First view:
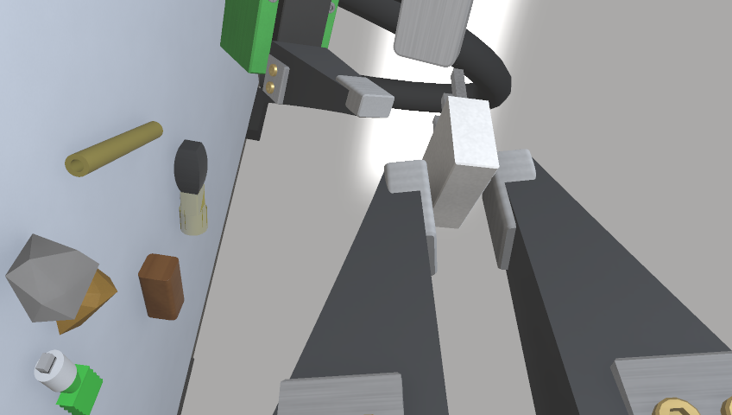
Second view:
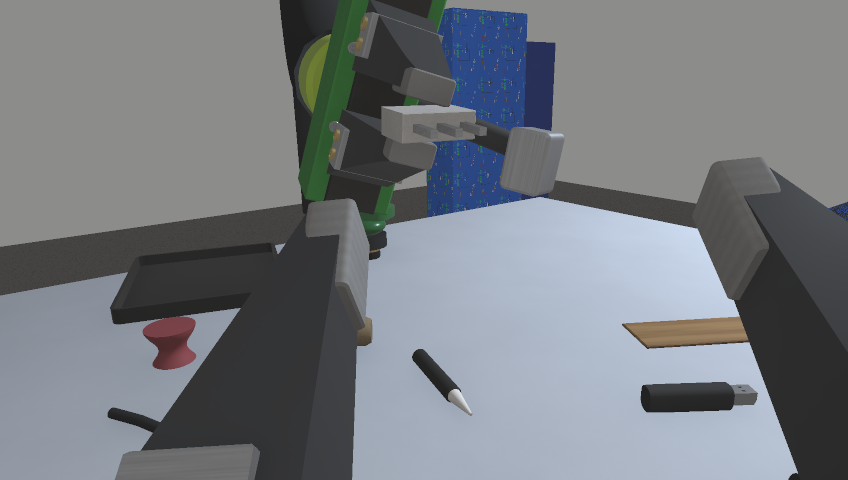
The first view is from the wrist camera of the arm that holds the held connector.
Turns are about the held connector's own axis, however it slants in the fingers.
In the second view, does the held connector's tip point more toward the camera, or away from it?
toward
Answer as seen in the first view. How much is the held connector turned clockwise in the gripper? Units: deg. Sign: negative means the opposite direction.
16
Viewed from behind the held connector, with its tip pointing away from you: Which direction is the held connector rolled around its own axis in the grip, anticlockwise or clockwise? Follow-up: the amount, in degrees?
clockwise, 16°
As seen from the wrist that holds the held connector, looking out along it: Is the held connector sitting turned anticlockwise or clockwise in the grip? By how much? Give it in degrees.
clockwise, 16°
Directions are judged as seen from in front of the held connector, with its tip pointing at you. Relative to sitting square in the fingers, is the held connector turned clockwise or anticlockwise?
anticlockwise
